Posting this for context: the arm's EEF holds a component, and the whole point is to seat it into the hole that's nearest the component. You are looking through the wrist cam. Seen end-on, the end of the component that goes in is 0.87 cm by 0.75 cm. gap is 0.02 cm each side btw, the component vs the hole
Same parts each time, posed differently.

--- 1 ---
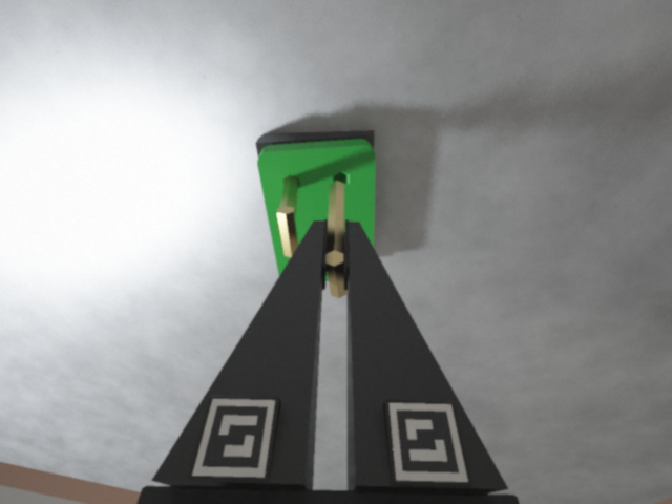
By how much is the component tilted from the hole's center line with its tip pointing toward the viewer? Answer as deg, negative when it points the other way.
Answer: 13
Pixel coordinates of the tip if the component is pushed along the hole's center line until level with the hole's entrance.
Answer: [335, 176]

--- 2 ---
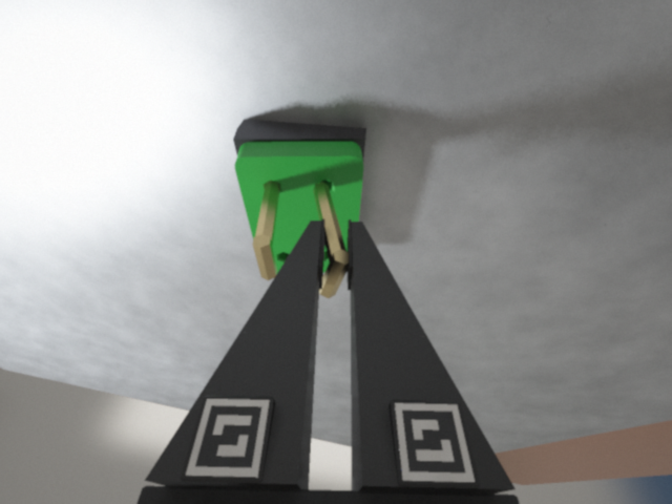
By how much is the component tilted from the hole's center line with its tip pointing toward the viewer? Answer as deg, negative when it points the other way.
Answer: -1
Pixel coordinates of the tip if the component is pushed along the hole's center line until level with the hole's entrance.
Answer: [320, 184]

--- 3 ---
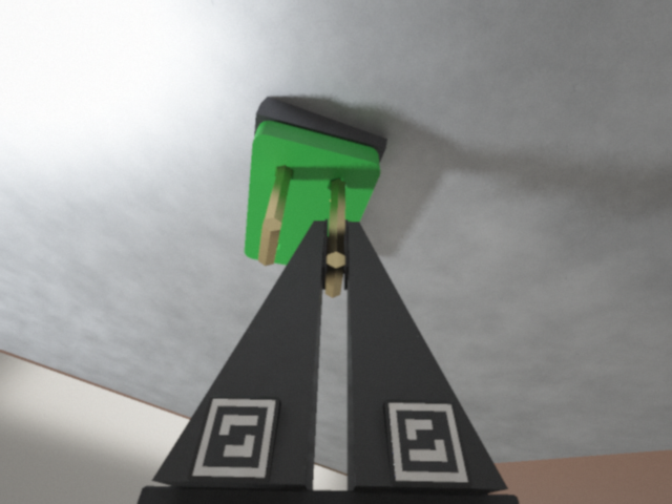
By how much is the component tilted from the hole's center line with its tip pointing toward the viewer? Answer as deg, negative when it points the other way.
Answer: 3
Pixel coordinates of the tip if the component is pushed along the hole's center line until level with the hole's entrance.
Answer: [338, 181]

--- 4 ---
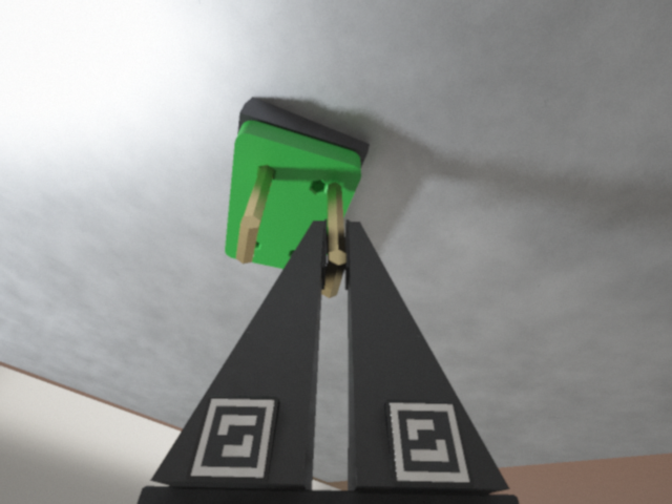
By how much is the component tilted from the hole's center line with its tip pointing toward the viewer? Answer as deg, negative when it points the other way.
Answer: 0
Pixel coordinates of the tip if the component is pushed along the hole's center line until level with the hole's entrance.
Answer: [334, 184]

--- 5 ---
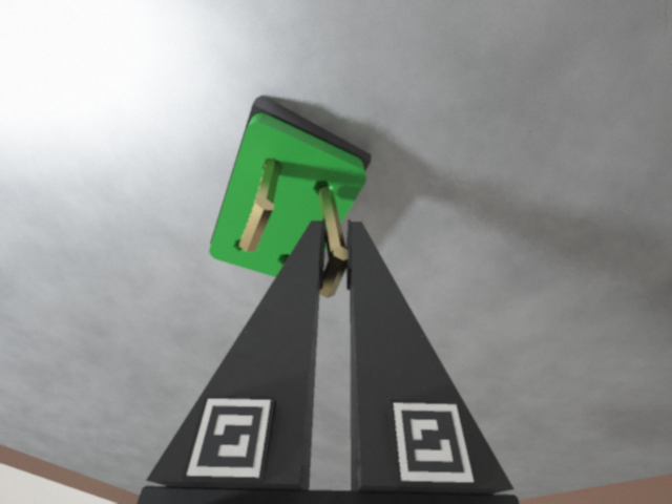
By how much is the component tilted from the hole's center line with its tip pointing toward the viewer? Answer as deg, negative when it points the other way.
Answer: 2
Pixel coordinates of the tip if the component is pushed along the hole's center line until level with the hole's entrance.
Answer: [325, 189]

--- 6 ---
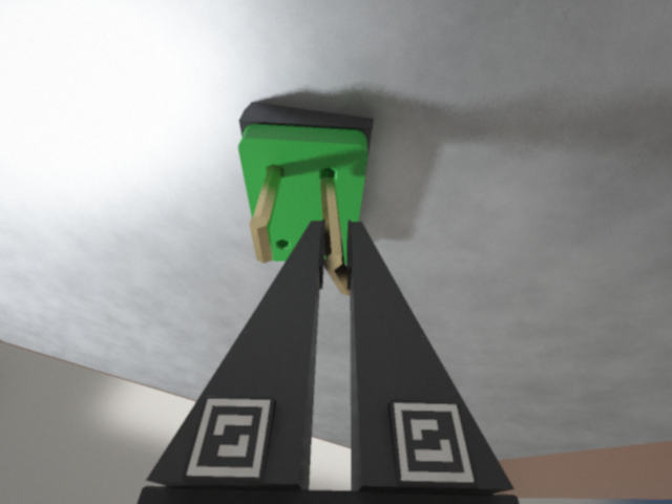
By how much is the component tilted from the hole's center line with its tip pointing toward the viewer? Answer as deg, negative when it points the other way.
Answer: 5
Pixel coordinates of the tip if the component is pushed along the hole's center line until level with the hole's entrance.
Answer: [328, 175]

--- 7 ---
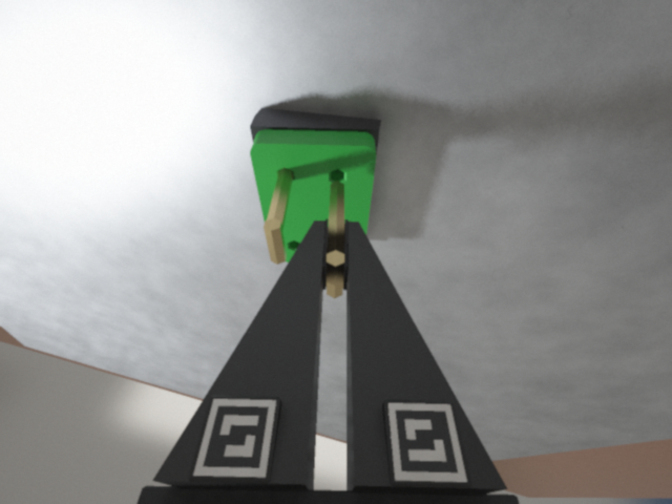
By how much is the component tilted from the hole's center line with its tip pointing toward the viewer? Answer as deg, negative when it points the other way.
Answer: 0
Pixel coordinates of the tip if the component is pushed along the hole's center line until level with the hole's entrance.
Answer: [337, 176]

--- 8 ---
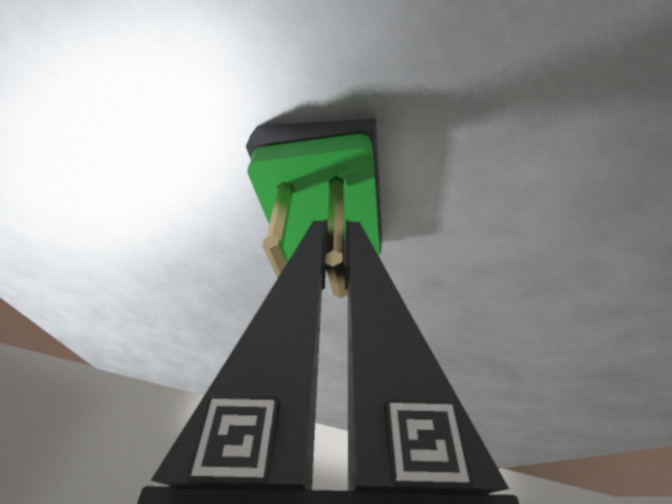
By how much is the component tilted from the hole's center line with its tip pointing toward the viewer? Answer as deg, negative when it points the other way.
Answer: 0
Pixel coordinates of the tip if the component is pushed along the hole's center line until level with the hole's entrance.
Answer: [337, 183]
